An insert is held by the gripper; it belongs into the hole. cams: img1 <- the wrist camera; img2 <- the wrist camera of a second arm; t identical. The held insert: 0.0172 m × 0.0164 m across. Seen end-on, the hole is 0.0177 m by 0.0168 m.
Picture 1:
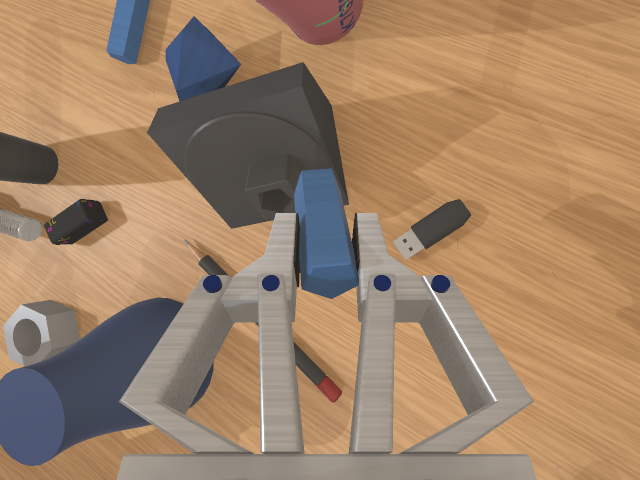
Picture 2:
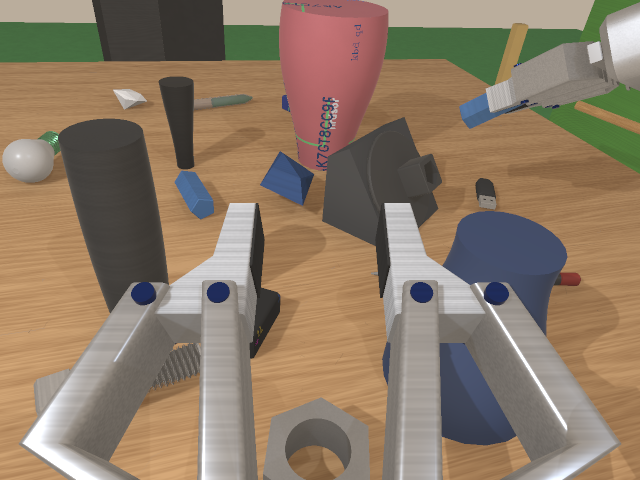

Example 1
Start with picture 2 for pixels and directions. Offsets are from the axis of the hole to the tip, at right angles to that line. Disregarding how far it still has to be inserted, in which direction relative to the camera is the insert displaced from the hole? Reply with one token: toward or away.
away
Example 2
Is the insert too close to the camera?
No.
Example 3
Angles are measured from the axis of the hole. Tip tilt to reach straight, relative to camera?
8° away from the camera.
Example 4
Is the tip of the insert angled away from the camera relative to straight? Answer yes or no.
no
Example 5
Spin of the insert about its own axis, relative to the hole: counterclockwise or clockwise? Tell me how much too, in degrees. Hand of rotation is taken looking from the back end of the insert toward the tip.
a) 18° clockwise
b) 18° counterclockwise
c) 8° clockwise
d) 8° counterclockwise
a
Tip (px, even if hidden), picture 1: (316, 185)
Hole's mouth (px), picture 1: (275, 201)
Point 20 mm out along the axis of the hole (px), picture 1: (271, 235)
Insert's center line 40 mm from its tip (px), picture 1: (330, 270)
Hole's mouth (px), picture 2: (431, 172)
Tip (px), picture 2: (464, 117)
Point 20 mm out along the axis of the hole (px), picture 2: (457, 166)
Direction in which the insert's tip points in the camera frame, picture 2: [-0.74, 0.28, 0.61]
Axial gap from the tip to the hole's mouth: 22 mm
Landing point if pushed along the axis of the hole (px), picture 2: (436, 126)
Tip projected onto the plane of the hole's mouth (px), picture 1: (317, 146)
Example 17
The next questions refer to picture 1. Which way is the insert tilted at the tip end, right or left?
Left
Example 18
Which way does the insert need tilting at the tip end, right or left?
Right
